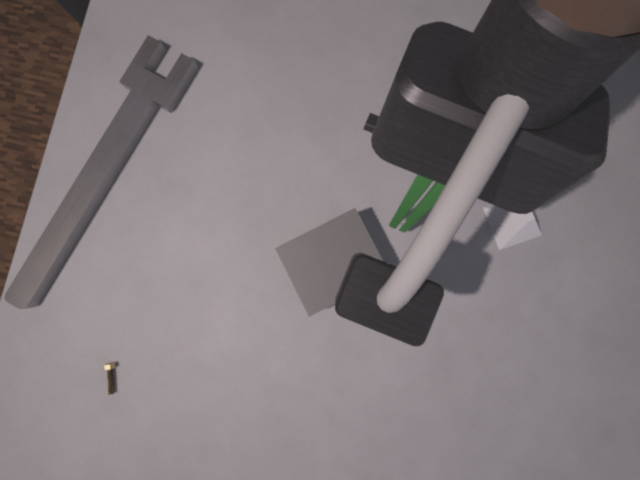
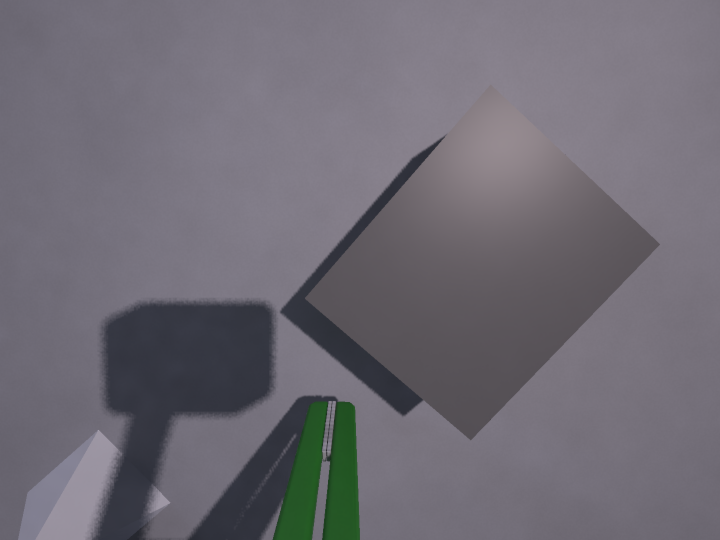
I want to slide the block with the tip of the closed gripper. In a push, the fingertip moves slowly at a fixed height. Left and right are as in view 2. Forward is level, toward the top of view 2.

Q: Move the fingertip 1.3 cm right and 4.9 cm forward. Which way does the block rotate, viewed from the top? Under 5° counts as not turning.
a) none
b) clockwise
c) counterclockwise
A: b

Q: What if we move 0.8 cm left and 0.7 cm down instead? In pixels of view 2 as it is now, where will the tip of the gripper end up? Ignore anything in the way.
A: (313, 395)
